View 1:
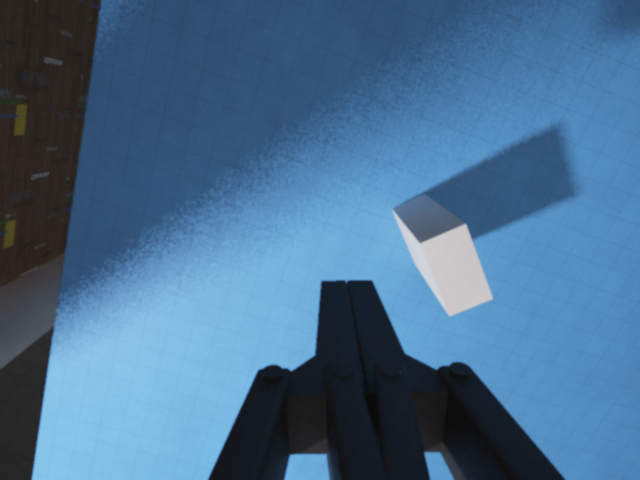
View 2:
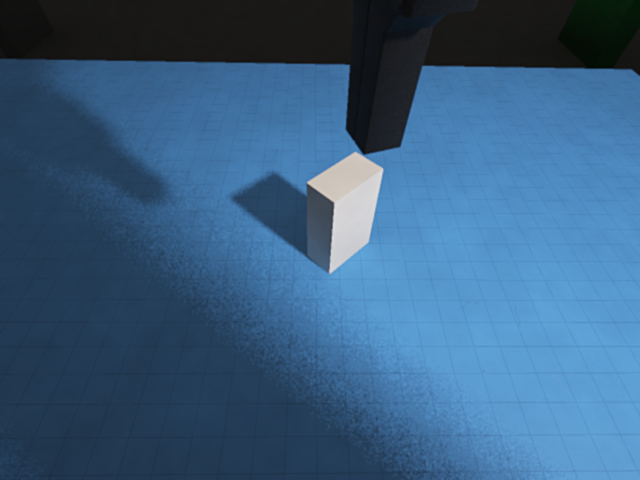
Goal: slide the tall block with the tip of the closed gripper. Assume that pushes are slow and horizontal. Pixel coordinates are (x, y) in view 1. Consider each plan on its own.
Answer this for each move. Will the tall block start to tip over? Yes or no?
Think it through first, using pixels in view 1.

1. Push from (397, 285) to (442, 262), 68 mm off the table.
Center of mass: (435, 247)
The push is 68 mm up, and the edge of the base is 14 mm past the center of mass.
Tipping takes table friction over about 0.2, and most tables have more.
Answer: Yes

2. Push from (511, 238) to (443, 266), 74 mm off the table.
Center of mass: (435, 247)
The push is 74 mm up, and the edge of the base is 14 mm past the center of mass.
Tipping takes table friction over about 0.2, and most tables have more.
Answer: Yes

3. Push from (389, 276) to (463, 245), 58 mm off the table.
Center of mass: (435, 247)
The push is 58 mm up, and the edge of the base is 14 mm past the center of mass.
Tipping takes table friction over about 0.2, and most tables have more.
Answer: Yes
